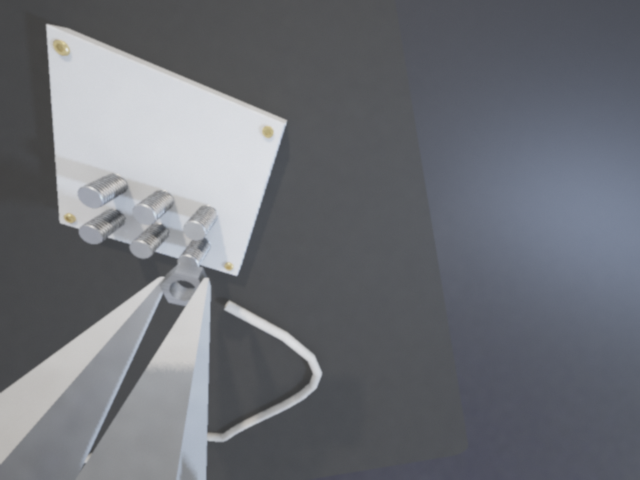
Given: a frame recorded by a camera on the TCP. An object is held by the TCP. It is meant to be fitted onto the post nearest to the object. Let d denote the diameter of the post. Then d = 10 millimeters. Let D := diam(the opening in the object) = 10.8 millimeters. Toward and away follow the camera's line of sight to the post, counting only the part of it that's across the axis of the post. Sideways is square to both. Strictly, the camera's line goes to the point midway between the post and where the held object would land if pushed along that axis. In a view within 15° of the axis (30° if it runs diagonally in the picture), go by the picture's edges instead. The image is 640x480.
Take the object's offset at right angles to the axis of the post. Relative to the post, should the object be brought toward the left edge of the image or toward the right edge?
It should be brought toward the left edge.

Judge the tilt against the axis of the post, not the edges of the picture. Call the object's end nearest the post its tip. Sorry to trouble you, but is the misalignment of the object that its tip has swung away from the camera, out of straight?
Yes

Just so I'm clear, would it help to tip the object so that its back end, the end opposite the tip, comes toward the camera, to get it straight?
No

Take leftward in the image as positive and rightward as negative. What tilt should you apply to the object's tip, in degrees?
-3°
